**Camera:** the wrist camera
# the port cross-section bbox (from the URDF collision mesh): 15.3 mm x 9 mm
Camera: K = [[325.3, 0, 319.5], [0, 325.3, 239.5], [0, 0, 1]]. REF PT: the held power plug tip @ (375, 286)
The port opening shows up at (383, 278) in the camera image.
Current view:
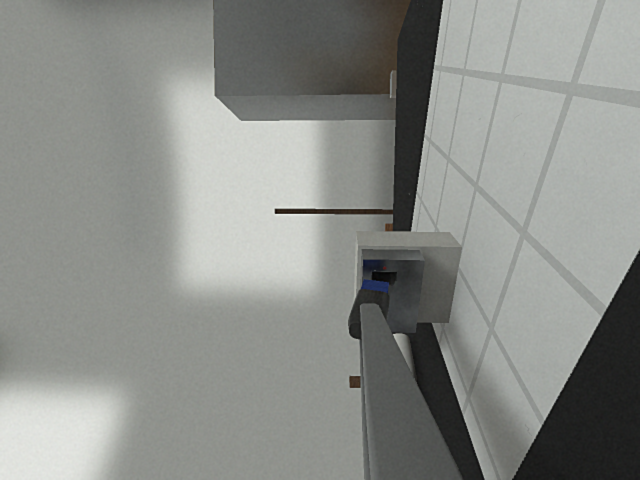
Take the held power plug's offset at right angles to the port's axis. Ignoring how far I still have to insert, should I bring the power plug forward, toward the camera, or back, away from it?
I should bring it back.
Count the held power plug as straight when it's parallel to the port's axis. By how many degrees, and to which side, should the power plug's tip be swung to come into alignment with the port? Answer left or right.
12 degrees, left
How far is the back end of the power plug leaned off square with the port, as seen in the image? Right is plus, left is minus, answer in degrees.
-12°
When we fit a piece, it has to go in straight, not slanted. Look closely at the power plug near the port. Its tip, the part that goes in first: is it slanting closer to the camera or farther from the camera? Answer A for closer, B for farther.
B
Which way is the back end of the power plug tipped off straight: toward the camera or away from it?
The back end is tipped toward the camera.
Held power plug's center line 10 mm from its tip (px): (373, 295)
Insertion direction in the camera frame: [0.06, -0.39, 0.92]
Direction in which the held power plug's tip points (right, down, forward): [0.27, -0.36, 0.89]
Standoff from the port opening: 11 mm
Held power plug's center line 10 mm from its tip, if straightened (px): (377, 296)
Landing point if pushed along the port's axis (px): (374, 277)
